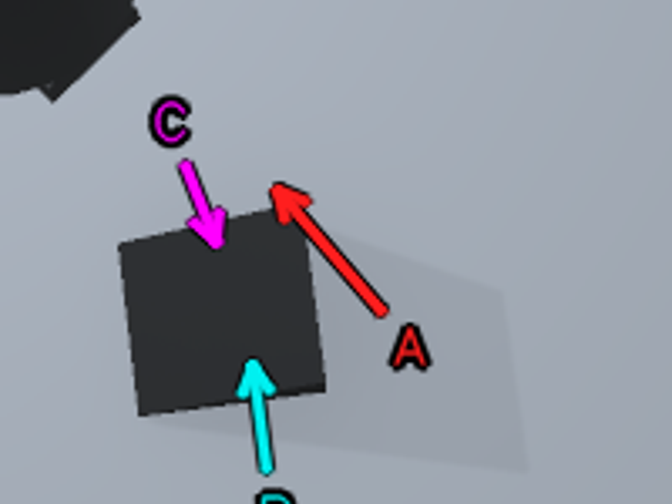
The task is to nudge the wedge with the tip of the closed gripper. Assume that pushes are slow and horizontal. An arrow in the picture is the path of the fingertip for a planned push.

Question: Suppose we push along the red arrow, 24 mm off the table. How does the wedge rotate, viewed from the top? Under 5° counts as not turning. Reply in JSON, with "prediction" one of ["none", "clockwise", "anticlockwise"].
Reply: {"prediction": "anticlockwise"}
